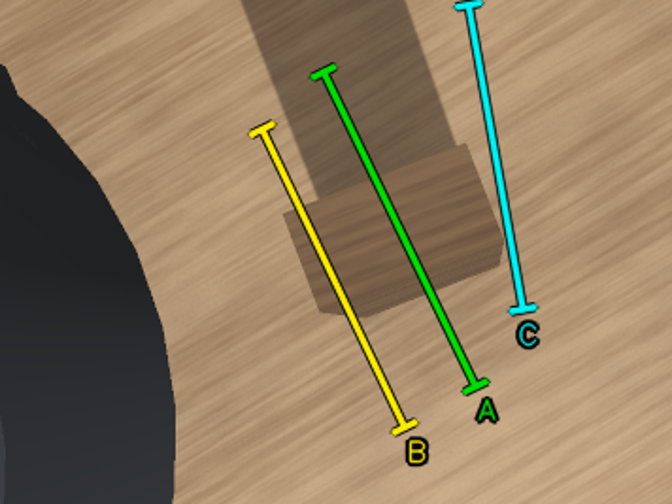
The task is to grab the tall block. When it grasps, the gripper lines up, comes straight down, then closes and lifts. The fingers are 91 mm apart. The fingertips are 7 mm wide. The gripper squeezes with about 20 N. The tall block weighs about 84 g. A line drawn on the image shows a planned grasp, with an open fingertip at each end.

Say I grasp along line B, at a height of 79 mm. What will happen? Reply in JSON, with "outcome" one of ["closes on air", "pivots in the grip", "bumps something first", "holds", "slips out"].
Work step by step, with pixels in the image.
Open fingertips: (262, 129) and (404, 427)
Way in: clear.
The fingers overlap it by 27 mm from their tips.
Width at the pads: 26 mm
Once gripped, the pads press on it head-on.
Weight: about 84 g
Center of mass: (407, 243), 23 mm horizontally from the middle of where it's gripped
The pads can hold that.
Answer: {"outcome": "holds"}
